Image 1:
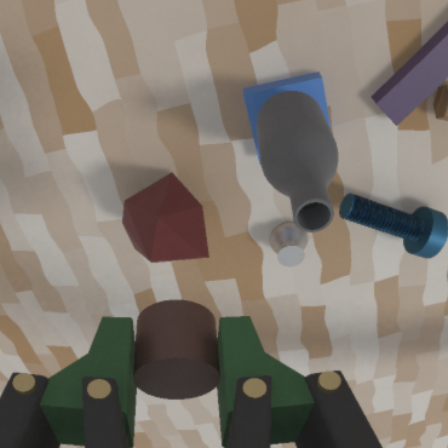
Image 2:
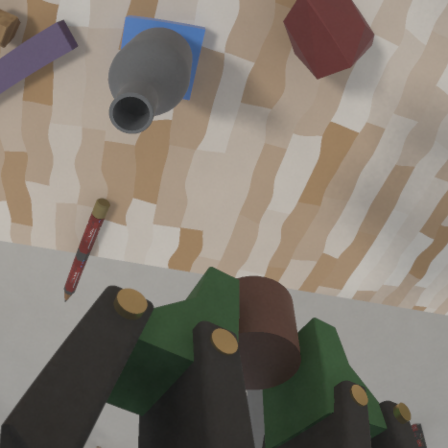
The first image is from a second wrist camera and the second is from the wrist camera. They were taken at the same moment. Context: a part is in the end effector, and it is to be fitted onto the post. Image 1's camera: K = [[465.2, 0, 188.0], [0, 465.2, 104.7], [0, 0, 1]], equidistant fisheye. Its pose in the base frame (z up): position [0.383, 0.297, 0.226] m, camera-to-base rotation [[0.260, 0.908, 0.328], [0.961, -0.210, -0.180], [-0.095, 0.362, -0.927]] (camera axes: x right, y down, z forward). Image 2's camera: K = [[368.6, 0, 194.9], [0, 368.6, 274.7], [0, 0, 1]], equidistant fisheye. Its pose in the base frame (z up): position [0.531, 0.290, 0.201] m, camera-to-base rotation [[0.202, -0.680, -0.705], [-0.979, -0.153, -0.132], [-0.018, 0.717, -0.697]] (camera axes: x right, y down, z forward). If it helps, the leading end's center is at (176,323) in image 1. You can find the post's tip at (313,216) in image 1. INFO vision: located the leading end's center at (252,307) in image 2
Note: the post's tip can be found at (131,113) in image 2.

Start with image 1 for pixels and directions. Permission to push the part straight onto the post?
No. Swing the part's tail end 6° to the left and 5° toward the viewer, pivoting on its leading end. Move the part 41.9 mm to the right and 11.1 mm away from the viewer. Then guide it straight on.

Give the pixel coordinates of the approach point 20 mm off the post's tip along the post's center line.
(321,250)

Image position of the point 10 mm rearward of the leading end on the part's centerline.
(176,355)

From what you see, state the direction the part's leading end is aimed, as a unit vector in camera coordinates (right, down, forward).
[-0.03, -0.44, 0.90]

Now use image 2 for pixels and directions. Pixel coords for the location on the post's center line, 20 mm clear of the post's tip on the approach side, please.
(119,139)

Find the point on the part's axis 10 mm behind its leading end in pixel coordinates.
(253,338)

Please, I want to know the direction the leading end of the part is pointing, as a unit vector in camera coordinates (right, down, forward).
[0.09, -0.62, 0.78]

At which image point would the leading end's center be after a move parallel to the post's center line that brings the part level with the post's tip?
(236,178)

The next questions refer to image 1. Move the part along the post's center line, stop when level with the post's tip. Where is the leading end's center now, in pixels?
(195,198)

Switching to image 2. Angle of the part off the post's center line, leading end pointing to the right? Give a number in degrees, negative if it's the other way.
5

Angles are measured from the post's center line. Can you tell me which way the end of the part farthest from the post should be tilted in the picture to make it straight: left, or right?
Right
